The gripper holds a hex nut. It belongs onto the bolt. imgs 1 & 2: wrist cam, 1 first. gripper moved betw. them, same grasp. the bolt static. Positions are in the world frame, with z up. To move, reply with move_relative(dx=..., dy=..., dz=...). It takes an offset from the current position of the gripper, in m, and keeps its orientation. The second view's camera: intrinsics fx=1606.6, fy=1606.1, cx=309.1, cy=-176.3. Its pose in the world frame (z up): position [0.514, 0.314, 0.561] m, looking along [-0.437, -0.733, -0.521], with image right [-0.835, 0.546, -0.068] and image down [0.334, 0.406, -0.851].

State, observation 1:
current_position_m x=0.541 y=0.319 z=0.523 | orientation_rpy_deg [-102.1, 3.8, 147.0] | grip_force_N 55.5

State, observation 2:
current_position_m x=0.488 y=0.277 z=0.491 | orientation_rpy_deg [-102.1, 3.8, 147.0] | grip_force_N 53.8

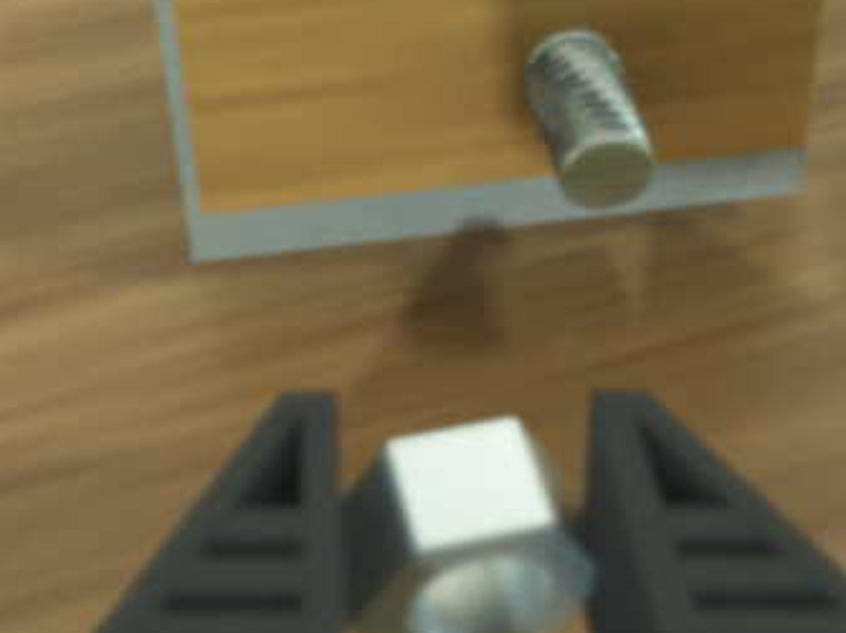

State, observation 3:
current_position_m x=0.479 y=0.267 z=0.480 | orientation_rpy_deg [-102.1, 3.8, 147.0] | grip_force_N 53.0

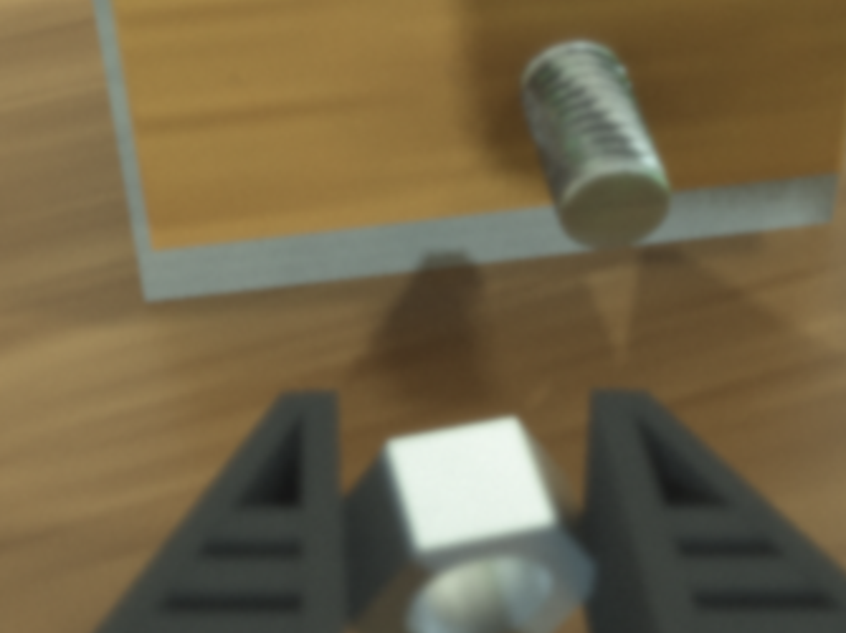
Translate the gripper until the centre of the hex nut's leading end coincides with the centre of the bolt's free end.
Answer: move_relative(dx=-0.021, dy=-0.009, dz=0.003)

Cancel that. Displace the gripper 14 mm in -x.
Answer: move_relative(dx=-0.014, dy=0.000, dz=0.000)

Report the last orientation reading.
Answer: [-102.1, 3.8, 147.0]

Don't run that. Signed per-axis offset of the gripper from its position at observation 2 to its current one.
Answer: x=-0.009 y=-0.010 z=-0.011
